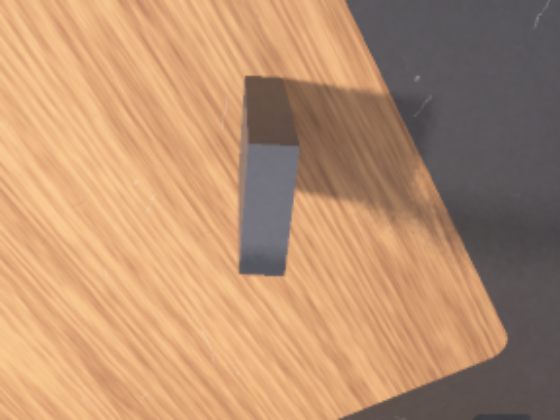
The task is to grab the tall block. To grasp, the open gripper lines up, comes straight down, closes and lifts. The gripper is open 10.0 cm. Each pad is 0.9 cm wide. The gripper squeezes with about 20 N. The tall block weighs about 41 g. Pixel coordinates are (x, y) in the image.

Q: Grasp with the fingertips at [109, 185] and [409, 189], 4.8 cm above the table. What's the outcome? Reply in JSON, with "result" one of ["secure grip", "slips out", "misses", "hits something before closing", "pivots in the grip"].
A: {"result": "secure grip"}
